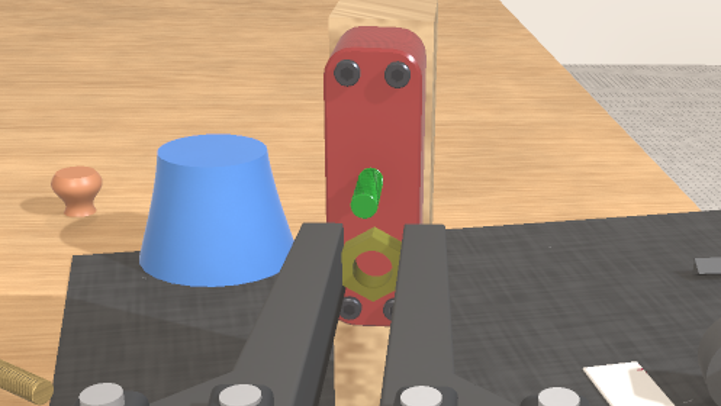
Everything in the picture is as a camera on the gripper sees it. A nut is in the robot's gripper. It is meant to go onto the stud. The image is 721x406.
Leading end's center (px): (375,258)
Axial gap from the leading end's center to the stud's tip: 55.5 mm
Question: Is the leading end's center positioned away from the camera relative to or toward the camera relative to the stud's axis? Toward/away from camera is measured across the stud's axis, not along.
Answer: Toward
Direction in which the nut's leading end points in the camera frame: [0.00, -0.36, 0.93]
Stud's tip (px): (363,206)
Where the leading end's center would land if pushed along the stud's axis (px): (396,152)
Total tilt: 2.7°
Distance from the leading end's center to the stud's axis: 14.4 mm
